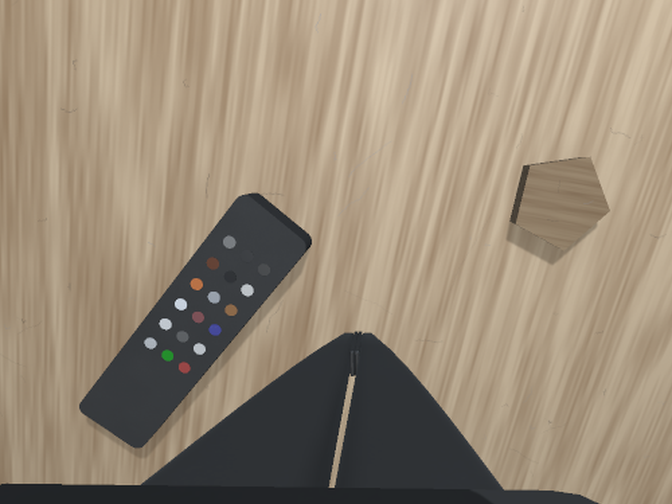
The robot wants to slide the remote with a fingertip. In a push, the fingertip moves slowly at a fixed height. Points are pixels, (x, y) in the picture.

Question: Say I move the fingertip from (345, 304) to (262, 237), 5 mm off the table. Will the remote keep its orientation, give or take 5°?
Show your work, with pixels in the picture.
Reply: In the picture, it goes mostly left.
The center of mass is at (193, 325).
The push's line passes above the center of mass.
Pushing left, above the center of mass, turns it counterclockwise.
Answer: No
